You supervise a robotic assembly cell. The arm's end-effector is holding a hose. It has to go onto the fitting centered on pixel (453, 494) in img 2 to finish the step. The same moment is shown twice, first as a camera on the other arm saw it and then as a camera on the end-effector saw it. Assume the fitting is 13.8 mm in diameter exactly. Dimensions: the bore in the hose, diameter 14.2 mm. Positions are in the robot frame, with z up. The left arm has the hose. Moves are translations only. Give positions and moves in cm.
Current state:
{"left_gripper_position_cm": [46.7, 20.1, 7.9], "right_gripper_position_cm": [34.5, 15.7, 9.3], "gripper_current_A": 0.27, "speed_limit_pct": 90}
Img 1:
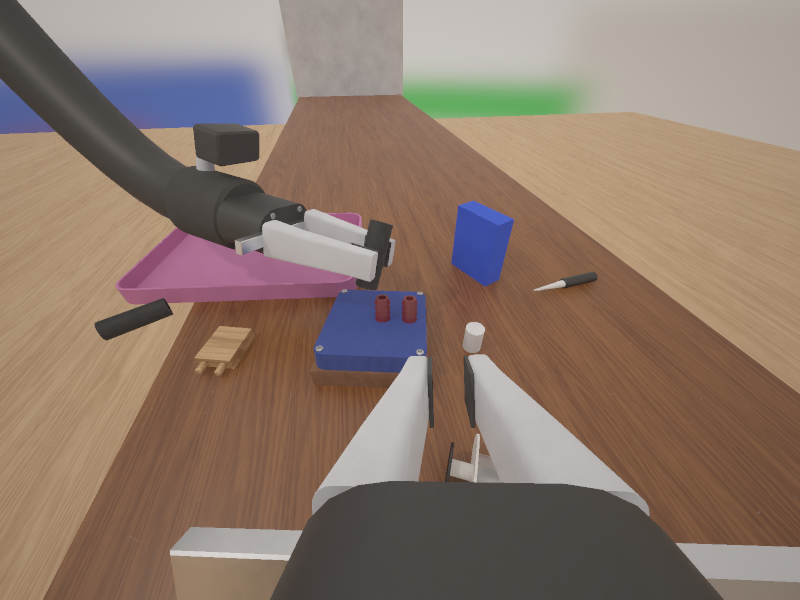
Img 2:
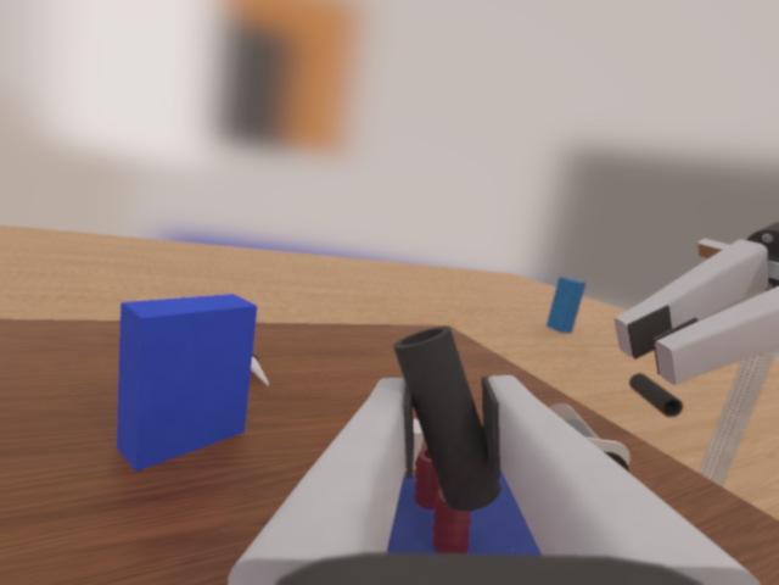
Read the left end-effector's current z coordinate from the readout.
7.9
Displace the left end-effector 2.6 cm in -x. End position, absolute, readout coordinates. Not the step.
[44.1, 20.1, 7.9]
